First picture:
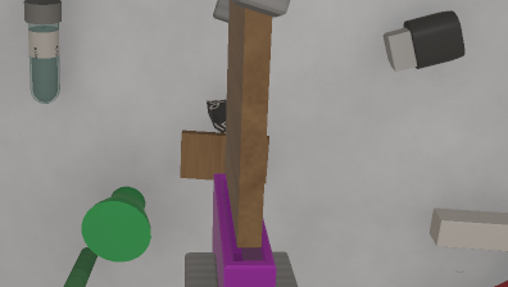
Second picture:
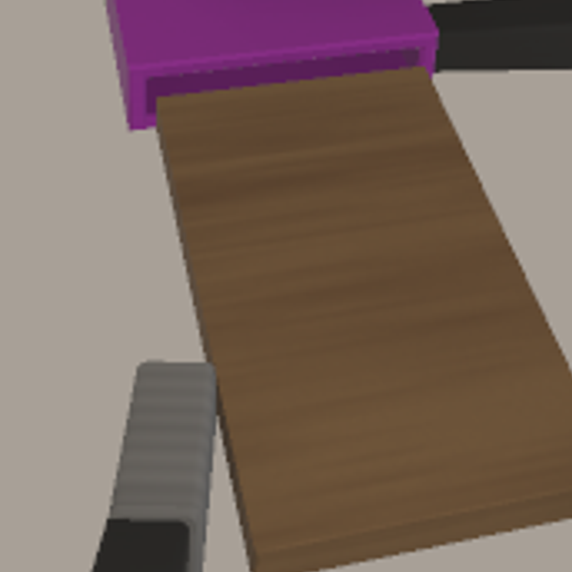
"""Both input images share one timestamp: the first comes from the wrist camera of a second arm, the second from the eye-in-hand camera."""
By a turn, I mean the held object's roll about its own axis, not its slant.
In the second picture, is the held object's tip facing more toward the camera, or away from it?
Away
